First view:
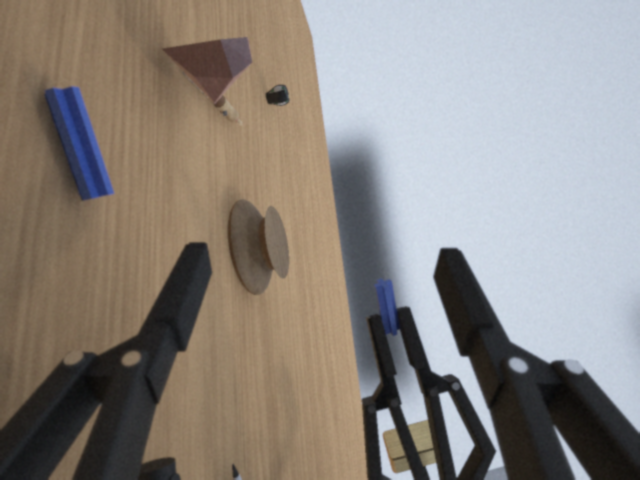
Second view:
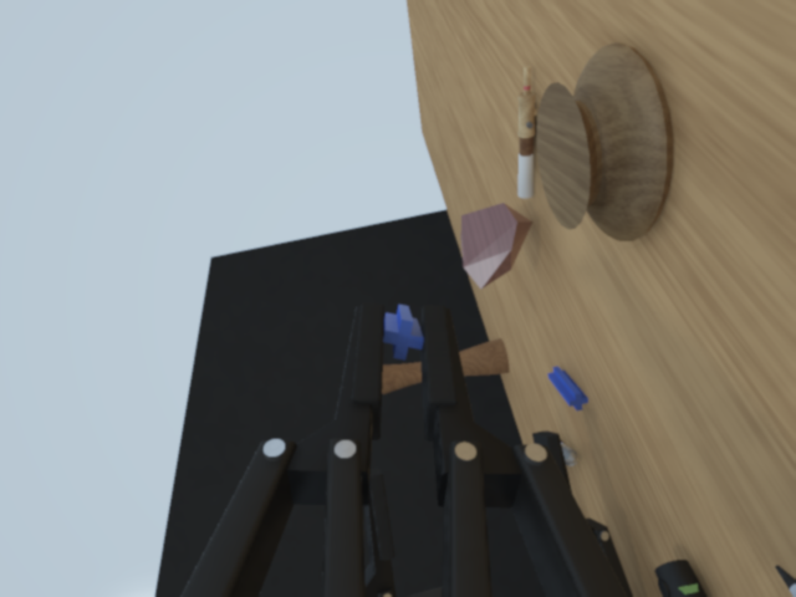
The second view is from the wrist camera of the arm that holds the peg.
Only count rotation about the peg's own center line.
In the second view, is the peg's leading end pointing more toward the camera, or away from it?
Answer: Away
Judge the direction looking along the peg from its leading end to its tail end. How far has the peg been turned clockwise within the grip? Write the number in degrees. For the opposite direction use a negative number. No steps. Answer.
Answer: -10
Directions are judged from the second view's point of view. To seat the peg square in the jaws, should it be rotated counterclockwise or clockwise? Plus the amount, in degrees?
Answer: Counterclockwise, 10°
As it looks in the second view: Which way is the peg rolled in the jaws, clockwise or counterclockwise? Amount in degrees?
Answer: Clockwise, 10°
